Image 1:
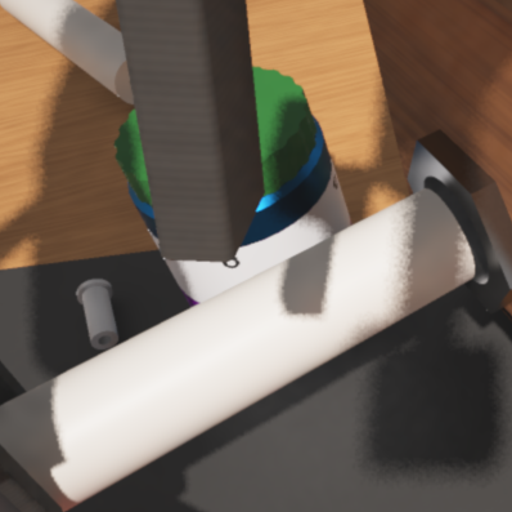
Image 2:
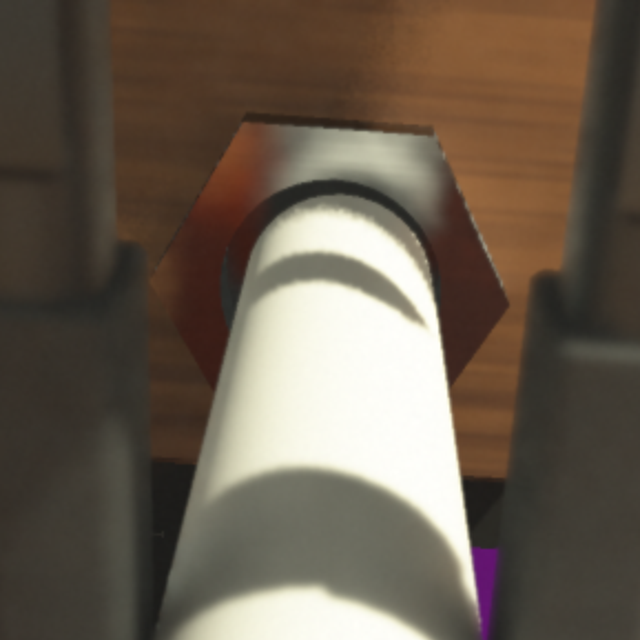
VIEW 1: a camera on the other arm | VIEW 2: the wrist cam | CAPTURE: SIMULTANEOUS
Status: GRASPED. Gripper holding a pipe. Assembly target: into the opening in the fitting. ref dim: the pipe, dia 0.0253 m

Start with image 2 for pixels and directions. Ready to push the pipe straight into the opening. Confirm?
Yes. It's lined up and straight, so slide it straight in.
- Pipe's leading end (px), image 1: (447, 234)
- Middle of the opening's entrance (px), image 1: (455, 230)
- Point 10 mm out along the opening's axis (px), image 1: (421, 248)
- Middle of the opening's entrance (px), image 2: (331, 293)
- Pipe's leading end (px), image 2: (338, 290)
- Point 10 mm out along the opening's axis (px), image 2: (329, 315)
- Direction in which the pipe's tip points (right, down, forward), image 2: [-0.03, -0.52, 0.86]
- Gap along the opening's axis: 2.8 mm
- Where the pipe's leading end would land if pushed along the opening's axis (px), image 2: (339, 284)
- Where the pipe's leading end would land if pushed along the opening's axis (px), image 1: (456, 228)

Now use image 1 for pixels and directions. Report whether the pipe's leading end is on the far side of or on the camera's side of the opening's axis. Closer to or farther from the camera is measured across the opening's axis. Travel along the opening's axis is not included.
Camera's side

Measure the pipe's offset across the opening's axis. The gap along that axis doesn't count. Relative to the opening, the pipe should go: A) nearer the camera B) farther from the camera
B
